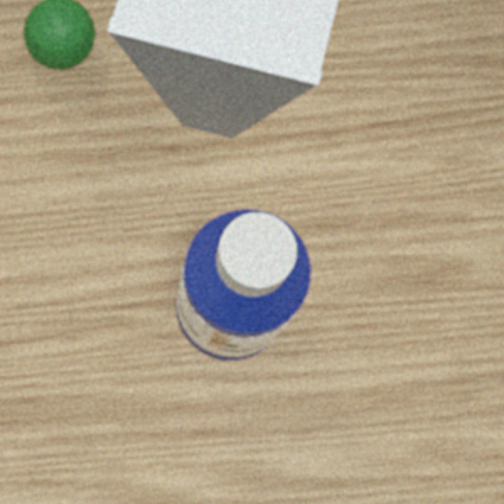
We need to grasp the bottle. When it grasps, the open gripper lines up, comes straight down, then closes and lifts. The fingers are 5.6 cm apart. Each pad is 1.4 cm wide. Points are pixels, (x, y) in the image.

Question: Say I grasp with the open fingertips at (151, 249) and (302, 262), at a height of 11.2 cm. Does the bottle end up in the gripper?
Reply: Yes.
